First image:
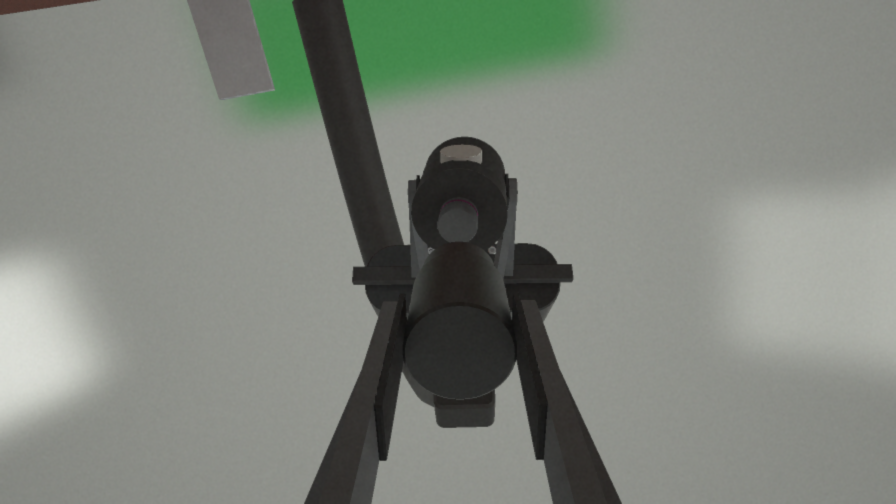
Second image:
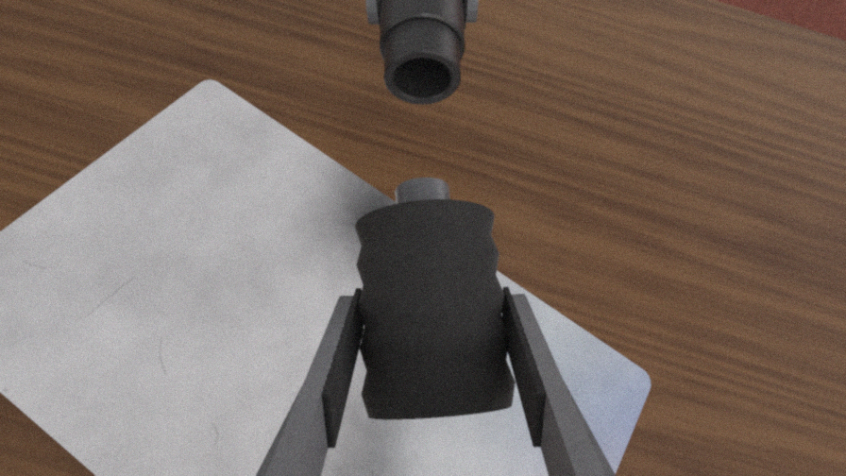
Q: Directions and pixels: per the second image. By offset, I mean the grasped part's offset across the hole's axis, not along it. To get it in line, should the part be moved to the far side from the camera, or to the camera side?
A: To the camera side, 3.3 mm.
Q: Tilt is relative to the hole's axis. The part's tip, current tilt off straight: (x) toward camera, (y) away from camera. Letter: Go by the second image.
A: x
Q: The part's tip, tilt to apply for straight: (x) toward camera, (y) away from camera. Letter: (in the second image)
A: y
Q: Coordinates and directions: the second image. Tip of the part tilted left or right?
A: Left
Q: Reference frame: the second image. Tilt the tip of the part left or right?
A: Right
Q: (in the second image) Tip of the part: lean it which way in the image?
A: Right
